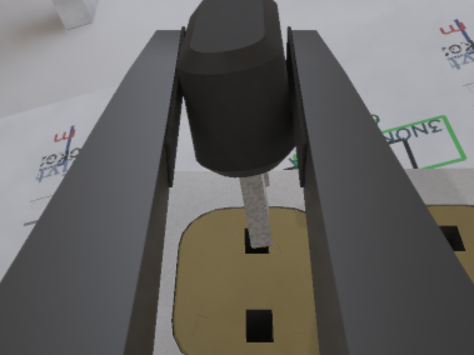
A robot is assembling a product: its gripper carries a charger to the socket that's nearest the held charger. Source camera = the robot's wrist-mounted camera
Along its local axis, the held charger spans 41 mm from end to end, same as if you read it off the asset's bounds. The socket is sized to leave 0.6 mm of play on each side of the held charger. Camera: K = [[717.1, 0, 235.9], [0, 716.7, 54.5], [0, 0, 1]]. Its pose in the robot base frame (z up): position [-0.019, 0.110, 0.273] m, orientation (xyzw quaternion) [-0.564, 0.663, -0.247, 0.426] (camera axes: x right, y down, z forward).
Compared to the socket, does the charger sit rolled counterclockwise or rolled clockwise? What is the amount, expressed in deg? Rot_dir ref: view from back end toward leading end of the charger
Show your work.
Across its leading end, its midline runs from [251, 209] to [271, 206]
Matched to the socket, that would run from [251, 209] to [271, 206]
So it's rolled about 0°
Final answer: 0°
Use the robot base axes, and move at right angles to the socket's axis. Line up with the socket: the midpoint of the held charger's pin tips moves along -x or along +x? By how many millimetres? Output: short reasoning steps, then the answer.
Move right ≈ -0.7 mm, along [-0.03, -0.96, -0.27]
Move to the far side ≈ -6.0 mm, along [1.00, -0.03, -0.01]
x: -0.7 × -0.03 + -6.0 × 1.0 = -6.0 mm
Final answer: 6.0 mm -x
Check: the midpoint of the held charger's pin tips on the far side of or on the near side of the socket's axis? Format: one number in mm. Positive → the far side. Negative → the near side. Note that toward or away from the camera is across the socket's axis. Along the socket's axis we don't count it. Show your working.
Leading end at [261, 208], socket at [257, 280]
Gap along the axis ≈ 14.8 mm
Pushed straight in, it lands at [261, 258]
Its miss has a component of 22.1 px to the far side
Scale that way ≈ 3.72 px/mm
Offset = 22.1 / 3.72 = 5.9 mm
Final answer: +5.9
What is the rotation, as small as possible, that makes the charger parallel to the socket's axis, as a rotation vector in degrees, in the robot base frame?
[8, -13, -4]
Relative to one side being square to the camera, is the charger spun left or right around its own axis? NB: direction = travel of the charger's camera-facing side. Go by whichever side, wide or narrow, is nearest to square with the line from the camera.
Left
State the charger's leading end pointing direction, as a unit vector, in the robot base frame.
[-0.23, 0.13, -0.97]
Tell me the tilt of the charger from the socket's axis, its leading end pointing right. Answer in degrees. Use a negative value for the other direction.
+9
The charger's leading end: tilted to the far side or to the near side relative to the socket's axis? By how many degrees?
13° to the near side
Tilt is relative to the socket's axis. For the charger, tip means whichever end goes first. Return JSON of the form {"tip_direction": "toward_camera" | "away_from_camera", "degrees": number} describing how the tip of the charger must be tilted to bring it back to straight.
{"tip_direction": "away_from_camera", "degrees": 13}
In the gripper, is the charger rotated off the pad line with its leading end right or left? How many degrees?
9° right
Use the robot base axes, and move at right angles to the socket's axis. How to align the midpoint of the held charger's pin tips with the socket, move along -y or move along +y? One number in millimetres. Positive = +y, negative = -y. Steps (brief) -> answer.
Move right ≈ -0.7 mm, along [-0.03, -0.96, -0.27]
Move to the far side ≈ -6.0 mm, along [1.00, -0.03, -0.01]
y: -0.7 × -0.96 + -6.0 × -0.03 = 0.9 mm
Final answer: +0.9
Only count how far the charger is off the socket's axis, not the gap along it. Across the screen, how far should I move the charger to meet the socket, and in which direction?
0.7 mm to the left
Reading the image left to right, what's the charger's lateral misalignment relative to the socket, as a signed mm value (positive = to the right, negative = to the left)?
+0.7 mm
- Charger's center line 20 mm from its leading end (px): [246, 119]
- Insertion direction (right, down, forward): [0.02, 0.84, 0.54]
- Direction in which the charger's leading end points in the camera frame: [0.16, 0.93, 0.32]
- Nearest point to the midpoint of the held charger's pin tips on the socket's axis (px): [258, 229]
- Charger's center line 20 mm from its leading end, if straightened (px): [261, 131]
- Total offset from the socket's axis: 6.0 mm
